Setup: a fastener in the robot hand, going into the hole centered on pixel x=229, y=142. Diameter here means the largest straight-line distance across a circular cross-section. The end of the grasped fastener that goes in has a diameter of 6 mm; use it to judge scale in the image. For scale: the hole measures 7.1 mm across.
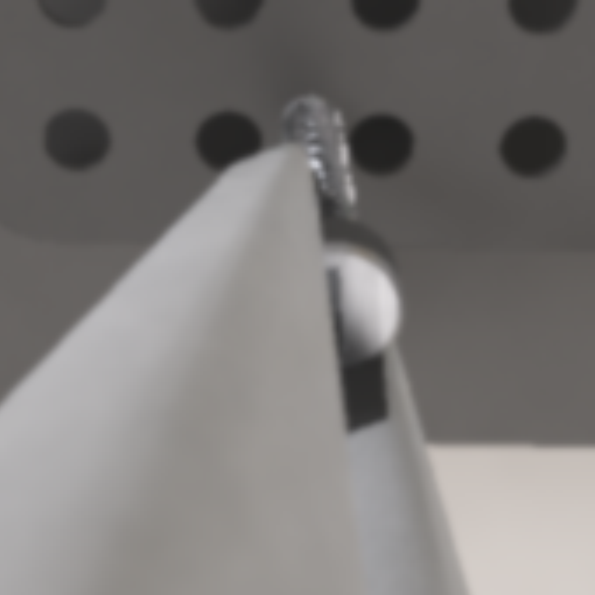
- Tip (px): x=310, y=122
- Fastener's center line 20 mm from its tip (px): x=320, y=206
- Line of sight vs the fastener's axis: 22°
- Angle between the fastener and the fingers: 3°
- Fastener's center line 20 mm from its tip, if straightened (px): x=310, y=204
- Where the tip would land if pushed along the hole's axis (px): x=310, y=115

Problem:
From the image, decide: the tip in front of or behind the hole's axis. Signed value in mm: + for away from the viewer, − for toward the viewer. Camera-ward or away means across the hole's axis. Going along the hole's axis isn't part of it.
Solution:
-4

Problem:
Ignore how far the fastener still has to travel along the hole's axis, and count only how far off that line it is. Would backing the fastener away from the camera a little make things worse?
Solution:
No

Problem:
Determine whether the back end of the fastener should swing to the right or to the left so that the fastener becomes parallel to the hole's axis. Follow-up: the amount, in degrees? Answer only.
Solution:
Left, 3°

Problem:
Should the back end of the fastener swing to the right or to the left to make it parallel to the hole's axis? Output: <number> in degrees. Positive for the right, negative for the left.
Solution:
-3

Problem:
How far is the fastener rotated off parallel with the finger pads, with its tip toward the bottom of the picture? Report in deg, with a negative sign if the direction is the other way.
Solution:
-2

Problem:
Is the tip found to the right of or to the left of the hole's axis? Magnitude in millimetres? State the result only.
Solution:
Right, 8 mm

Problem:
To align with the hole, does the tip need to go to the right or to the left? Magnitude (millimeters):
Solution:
Left, 8 mm
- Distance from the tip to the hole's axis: 9 mm
